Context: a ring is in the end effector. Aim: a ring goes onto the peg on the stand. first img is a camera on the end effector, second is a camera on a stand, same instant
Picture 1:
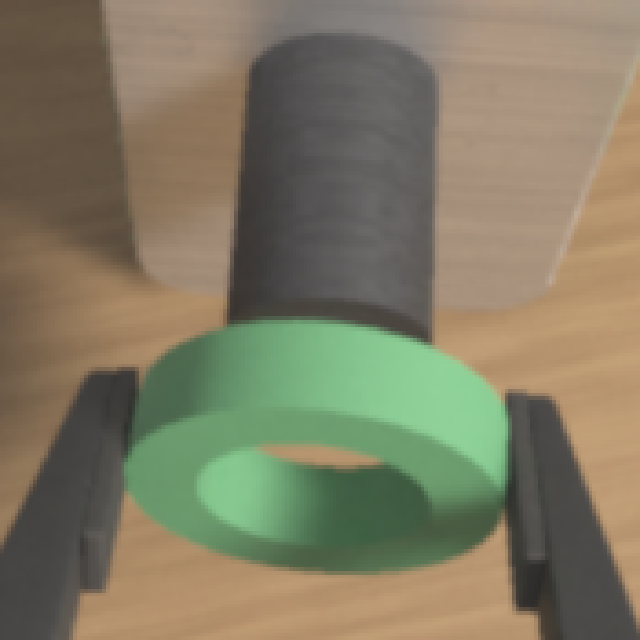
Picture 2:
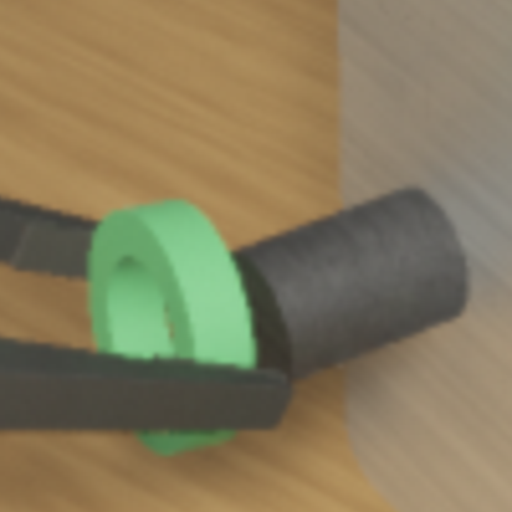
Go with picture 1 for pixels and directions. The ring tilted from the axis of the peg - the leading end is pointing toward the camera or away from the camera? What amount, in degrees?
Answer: 7° away

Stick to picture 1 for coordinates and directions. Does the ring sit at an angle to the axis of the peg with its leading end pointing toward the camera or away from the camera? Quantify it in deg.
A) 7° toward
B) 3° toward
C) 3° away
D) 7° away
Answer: D

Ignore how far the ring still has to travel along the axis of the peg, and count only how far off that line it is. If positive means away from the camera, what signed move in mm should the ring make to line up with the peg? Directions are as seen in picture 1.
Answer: +3.8 mm

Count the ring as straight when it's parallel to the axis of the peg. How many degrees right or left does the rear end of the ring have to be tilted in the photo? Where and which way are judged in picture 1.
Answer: 3° right.

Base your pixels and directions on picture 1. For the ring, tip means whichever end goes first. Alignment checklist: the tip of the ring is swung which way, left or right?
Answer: right

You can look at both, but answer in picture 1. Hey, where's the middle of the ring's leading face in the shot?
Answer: (324, 415)

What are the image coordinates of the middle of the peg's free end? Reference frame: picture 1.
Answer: (328, 341)

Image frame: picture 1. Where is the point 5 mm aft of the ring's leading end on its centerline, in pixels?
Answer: (319, 457)

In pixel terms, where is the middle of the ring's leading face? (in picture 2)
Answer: (197, 321)

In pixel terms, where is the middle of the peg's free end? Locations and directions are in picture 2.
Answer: (254, 319)

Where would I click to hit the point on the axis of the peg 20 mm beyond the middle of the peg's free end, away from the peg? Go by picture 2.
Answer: (144, 361)

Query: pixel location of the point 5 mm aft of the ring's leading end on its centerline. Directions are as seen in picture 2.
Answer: (168, 327)

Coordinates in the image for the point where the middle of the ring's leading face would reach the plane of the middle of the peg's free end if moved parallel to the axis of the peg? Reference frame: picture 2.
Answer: (253, 300)

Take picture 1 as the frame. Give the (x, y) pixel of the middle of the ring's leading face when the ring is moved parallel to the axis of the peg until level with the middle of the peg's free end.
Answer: (329, 327)
